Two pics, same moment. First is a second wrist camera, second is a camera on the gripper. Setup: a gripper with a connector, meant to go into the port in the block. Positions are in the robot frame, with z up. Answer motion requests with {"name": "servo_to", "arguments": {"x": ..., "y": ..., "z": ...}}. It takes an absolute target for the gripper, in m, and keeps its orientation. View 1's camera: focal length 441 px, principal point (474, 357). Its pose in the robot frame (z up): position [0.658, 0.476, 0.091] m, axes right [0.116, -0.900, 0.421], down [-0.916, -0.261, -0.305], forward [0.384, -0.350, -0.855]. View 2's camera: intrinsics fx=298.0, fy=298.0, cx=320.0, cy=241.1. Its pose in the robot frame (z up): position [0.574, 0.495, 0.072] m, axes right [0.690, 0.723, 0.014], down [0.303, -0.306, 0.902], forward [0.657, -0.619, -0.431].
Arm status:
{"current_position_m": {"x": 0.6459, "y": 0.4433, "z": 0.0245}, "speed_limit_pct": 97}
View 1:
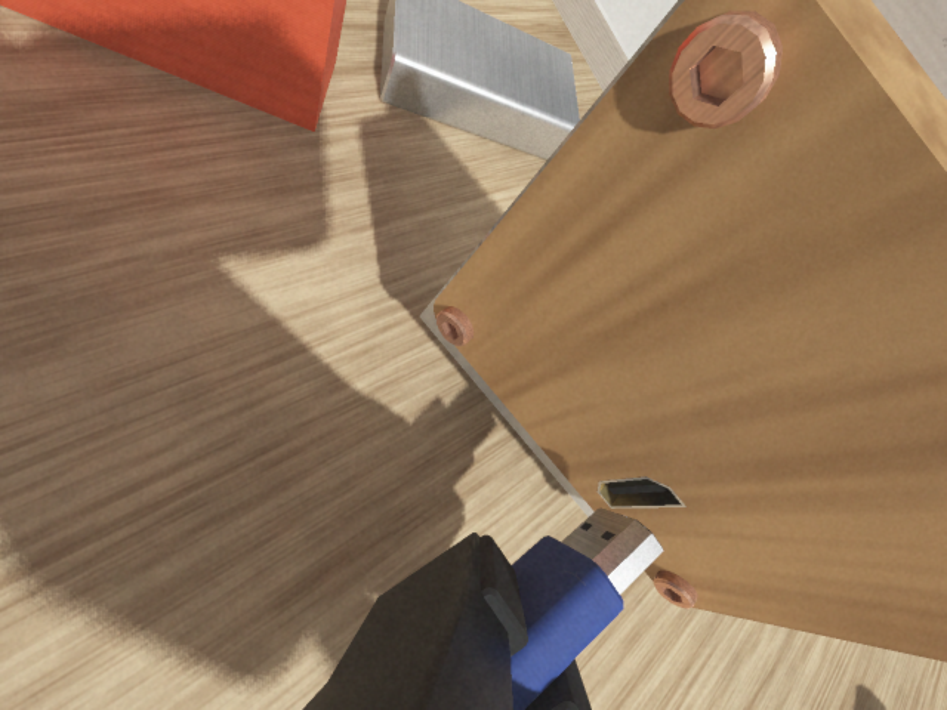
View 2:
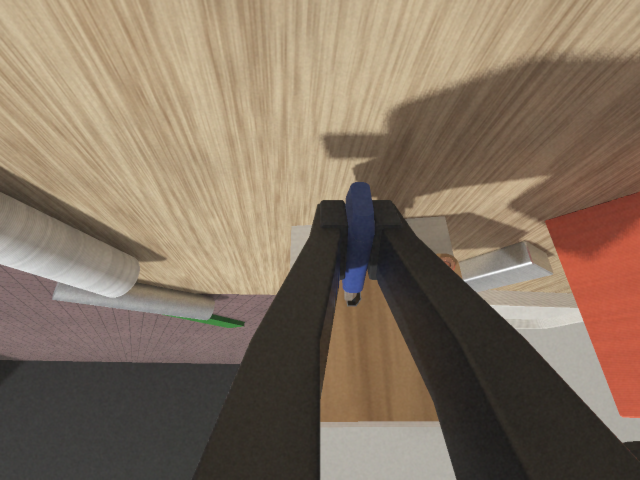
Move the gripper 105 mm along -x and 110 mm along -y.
{"name": "servo_to", "arguments": {"x": 0.5409, "y": 0.3333, "z": 0.0245}}

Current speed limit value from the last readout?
97%

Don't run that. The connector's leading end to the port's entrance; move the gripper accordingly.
{"name": "servo_to", "arguments": {"x": 0.6507, "y": 0.4414, "z": 0.0242}}
